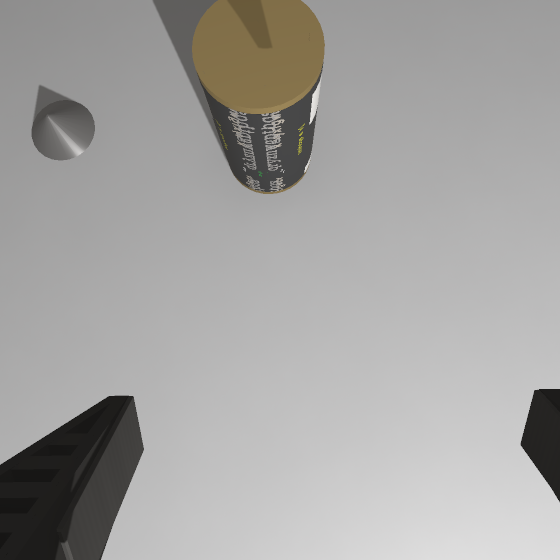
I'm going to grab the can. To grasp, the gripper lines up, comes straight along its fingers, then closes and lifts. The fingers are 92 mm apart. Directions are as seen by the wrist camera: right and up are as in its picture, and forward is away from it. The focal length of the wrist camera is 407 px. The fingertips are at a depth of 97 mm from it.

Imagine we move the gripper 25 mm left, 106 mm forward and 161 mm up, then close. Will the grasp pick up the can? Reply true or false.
true
